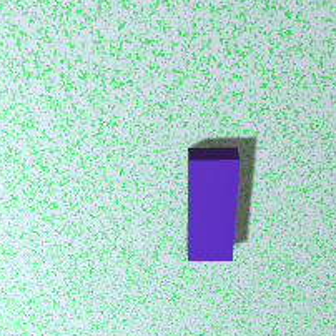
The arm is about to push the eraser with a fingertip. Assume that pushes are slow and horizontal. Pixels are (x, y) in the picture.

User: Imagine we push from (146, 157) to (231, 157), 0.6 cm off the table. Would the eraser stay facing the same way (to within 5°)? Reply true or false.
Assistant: false
